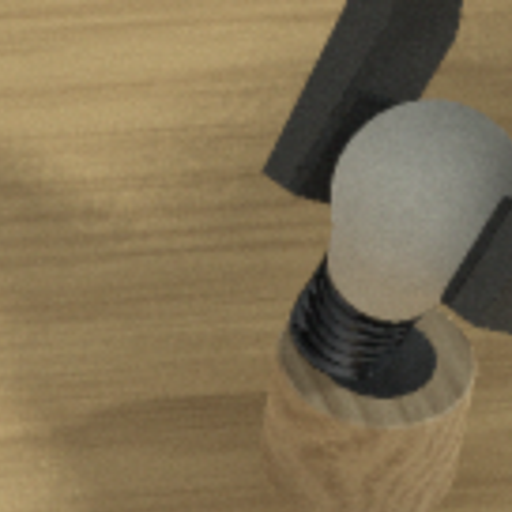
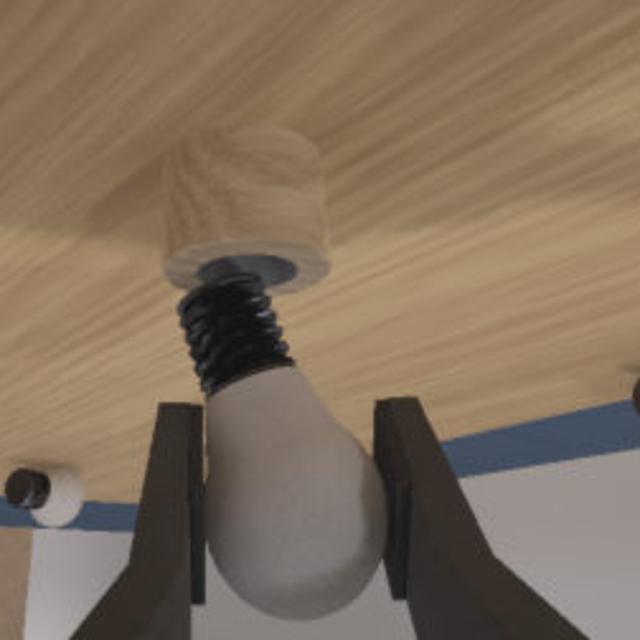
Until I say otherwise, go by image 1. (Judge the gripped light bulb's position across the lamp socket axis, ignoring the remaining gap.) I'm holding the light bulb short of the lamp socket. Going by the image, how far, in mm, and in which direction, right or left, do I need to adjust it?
4.9 mm, right
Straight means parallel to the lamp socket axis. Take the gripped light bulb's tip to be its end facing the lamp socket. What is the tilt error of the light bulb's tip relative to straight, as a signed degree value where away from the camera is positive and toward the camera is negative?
+8.7°
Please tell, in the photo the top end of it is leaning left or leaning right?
right
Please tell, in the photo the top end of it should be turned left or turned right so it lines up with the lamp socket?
left
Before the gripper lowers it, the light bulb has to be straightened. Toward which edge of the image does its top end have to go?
Left
